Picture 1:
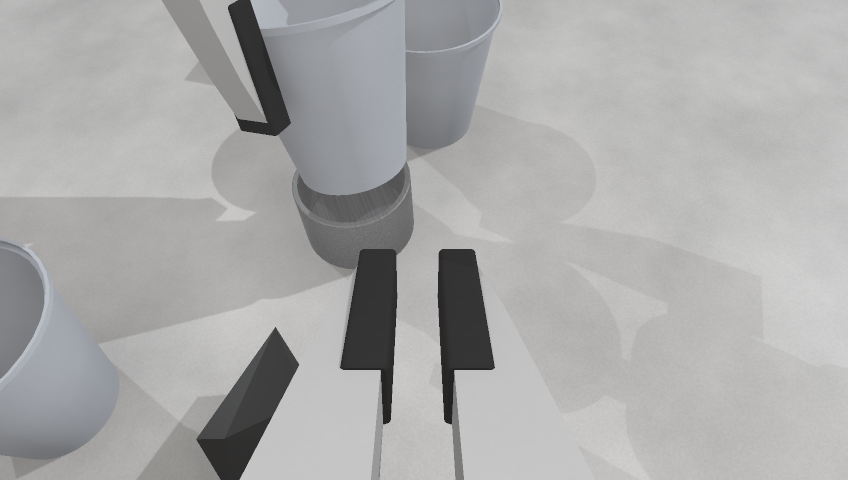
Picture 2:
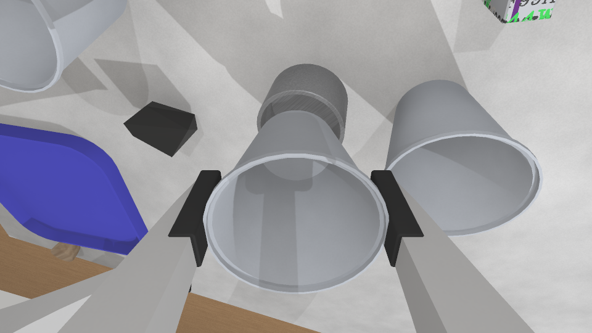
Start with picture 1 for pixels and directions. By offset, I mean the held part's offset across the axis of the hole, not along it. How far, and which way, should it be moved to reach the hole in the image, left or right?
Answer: 2.3 mm left
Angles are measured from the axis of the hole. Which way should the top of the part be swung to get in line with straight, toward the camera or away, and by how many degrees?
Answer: Toward the camera, 15°
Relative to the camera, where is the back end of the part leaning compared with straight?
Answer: Away from the camera
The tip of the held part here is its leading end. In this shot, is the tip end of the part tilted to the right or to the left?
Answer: It's tilted to the right.
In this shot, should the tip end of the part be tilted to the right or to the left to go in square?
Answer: It should be tilted to the left.
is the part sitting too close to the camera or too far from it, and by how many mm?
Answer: too close to the camera, 1.9 mm
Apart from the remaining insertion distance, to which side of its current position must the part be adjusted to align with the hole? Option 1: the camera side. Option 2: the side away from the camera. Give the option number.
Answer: 2
